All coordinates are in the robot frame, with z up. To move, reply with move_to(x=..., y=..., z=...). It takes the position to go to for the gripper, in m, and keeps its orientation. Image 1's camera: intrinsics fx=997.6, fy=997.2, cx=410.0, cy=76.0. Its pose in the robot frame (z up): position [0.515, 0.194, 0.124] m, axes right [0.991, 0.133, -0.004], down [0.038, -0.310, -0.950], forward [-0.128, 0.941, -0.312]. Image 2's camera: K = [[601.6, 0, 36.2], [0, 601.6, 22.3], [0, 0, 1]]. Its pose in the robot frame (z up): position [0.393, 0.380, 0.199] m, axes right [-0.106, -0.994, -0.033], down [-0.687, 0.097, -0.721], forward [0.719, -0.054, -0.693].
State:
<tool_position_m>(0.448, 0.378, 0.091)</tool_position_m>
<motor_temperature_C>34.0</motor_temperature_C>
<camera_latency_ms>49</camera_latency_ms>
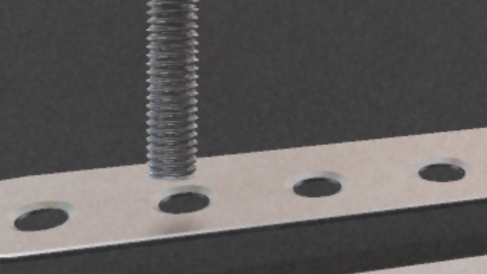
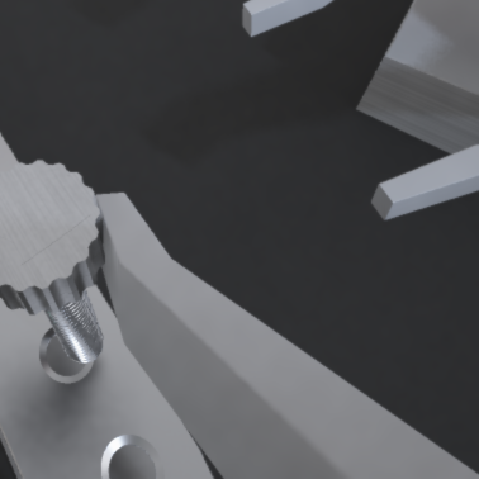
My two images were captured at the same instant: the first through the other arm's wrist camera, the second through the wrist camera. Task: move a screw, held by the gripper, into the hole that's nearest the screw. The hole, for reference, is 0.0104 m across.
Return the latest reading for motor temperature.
34.0 C
